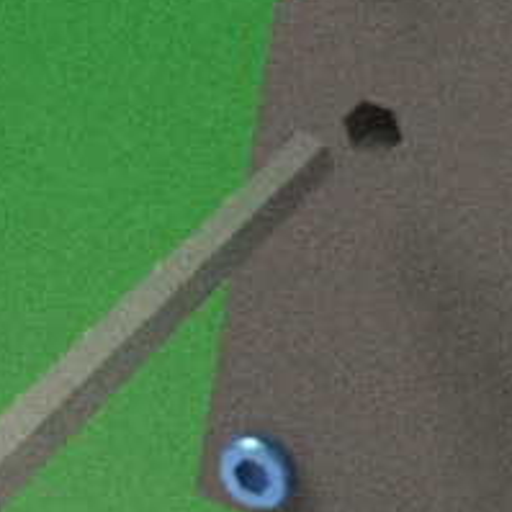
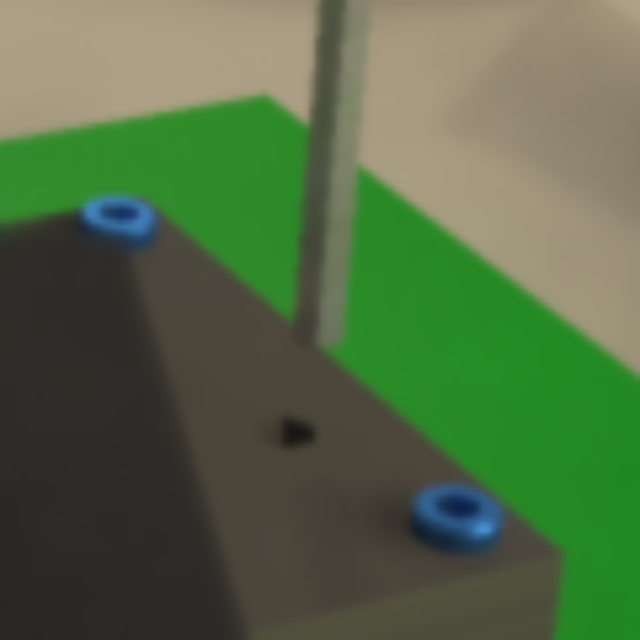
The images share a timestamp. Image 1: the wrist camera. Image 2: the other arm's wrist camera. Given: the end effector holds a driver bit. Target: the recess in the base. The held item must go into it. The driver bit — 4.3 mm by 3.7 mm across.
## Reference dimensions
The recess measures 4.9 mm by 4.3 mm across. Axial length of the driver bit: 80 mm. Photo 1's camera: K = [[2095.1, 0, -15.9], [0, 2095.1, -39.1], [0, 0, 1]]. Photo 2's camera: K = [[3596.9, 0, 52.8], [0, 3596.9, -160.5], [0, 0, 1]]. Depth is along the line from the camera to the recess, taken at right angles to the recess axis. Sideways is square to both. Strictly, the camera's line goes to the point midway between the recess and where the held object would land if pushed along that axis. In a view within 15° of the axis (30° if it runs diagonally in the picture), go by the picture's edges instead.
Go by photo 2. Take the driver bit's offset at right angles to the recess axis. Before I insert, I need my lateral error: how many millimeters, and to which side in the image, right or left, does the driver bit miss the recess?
1.8 mm, right

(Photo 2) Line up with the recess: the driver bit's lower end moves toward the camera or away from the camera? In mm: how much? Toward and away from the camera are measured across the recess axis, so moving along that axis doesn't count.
toward, 1.3 mm

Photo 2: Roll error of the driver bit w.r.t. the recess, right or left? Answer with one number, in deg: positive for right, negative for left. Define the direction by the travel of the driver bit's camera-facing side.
-2

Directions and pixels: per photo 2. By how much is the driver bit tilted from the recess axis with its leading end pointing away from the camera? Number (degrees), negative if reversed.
0

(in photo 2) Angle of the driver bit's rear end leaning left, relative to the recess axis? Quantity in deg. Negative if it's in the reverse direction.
0
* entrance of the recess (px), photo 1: (373, 129)
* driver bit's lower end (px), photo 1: (309, 157)
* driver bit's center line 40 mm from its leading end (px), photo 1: (50, 411)
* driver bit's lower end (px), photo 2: (317, 337)
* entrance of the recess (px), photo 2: (284, 431)
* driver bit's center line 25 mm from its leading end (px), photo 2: (343, 23)
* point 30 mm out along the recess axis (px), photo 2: (315, 59)
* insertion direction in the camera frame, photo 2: [-0.05, 0.94, 0.34]
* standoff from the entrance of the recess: 7.4 mm
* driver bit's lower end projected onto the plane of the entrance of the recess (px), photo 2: (309, 425)
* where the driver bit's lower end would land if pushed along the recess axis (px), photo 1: (345, 122)
